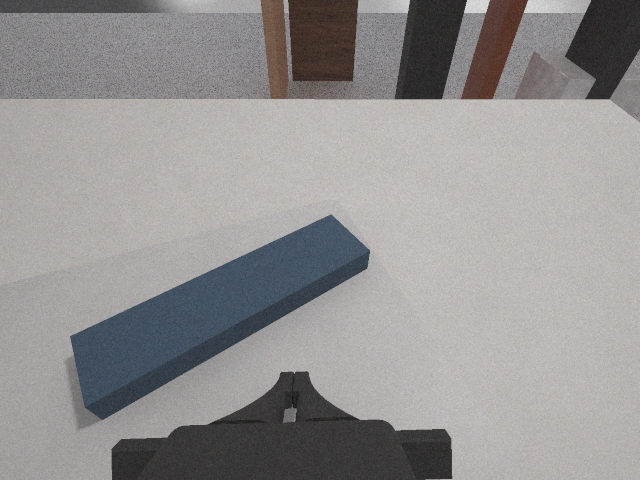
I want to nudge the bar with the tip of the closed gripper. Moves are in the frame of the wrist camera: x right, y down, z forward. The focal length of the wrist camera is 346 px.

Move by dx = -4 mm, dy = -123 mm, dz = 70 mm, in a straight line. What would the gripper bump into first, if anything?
Nothing
